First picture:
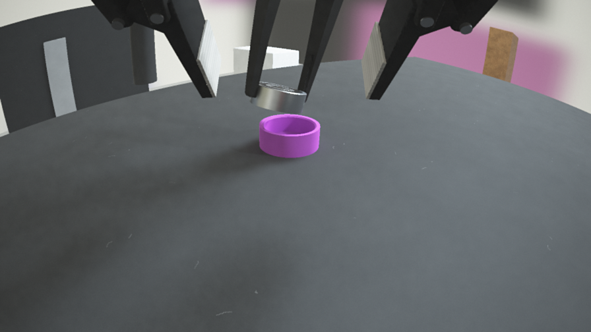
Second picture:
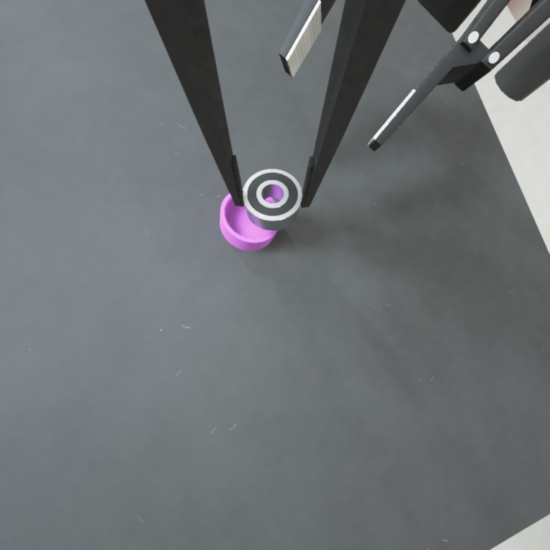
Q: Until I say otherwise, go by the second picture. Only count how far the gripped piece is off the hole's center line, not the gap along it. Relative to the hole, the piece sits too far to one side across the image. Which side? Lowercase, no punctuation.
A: right
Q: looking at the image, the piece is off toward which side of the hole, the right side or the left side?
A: the right side
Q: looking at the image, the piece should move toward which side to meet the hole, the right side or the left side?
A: the left side
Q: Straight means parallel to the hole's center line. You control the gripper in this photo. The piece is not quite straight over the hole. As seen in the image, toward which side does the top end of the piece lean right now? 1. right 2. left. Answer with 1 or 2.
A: 2
